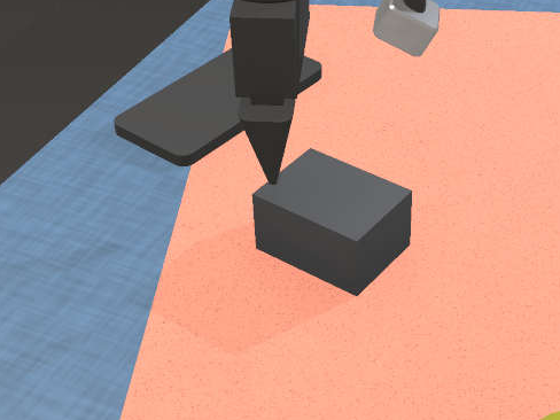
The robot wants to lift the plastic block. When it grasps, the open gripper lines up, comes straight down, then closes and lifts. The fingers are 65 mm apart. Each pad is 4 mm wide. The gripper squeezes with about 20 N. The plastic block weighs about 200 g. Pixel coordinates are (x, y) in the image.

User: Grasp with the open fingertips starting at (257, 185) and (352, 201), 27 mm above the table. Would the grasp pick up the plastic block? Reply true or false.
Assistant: false
